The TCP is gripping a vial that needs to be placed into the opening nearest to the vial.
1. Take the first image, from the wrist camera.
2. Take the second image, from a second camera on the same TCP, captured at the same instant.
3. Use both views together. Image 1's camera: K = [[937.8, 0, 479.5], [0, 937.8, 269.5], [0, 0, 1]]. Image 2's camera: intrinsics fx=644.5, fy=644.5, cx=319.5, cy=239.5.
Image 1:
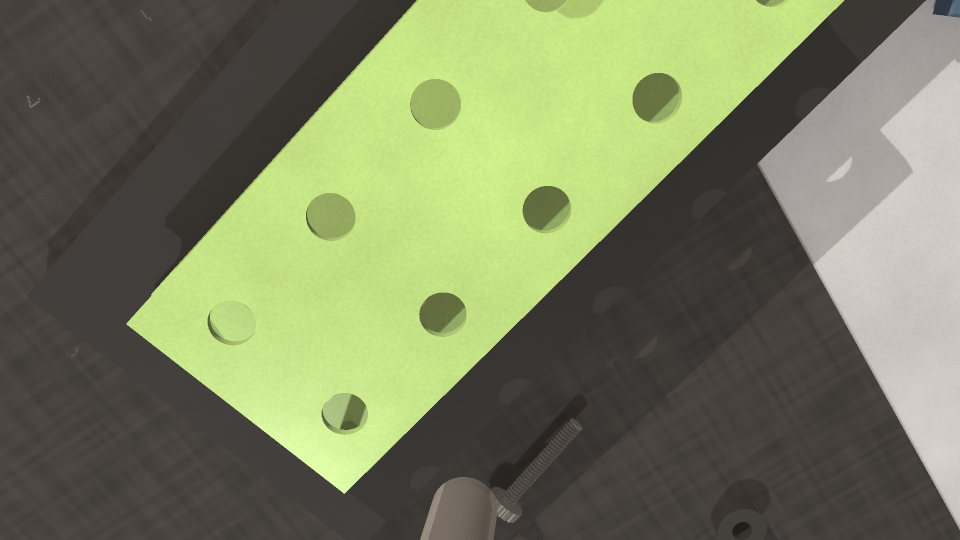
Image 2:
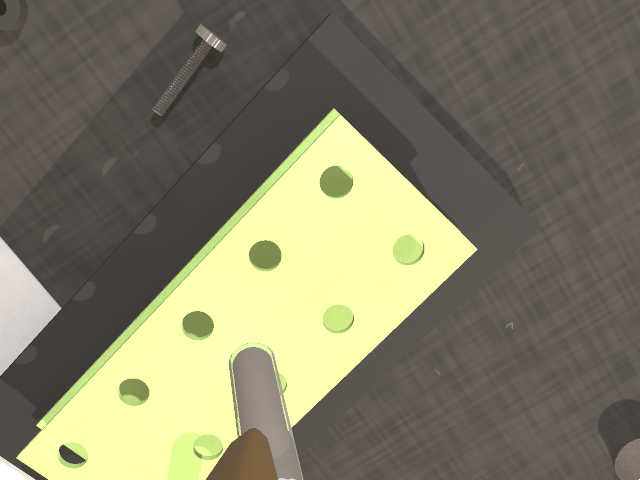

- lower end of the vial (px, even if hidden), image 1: [465, 506]
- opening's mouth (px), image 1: [442, 314]
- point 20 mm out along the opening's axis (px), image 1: [444, 344]
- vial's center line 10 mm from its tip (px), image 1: [459, 532]
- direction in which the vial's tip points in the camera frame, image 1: [0.08, -0.16, 0.98]
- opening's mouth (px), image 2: [265, 255]
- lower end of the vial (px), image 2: [251, 359]
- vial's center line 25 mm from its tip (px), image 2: [264, 433]
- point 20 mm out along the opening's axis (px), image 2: [264, 275]
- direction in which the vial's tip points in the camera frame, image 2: [-0.20, -0.43, 0.88]
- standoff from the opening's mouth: 84.5 mm
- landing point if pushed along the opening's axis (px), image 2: [259, 249]
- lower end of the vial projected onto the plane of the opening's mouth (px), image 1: [451, 324]
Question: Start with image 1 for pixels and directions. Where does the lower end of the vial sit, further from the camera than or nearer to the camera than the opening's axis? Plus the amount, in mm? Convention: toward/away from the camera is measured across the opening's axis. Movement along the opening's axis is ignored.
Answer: further, 2.7 mm
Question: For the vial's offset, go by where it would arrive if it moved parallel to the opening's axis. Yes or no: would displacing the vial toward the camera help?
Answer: Yes
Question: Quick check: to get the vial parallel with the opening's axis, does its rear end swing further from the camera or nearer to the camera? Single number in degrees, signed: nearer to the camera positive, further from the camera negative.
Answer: -9
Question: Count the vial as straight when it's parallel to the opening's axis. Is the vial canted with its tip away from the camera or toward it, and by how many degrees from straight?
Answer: Tip away from the camera, 9°
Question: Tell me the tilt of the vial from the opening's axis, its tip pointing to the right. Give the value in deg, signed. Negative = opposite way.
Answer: 7
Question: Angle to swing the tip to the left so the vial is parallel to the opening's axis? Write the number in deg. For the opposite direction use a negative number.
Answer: 7
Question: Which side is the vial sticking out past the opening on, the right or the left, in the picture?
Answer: right
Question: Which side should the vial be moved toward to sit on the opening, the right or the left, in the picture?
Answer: left
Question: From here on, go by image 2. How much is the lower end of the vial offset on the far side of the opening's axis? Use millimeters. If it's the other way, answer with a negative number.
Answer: -2.4
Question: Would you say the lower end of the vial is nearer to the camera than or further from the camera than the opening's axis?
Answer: nearer
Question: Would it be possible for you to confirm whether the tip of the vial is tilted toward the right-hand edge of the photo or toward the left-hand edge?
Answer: It is tilted toward the left-hand edge.
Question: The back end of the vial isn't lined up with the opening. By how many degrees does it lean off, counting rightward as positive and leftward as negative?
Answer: +8°
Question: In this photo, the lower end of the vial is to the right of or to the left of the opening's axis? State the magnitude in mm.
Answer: left, 2.2 mm
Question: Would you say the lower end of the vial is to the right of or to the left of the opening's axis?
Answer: left
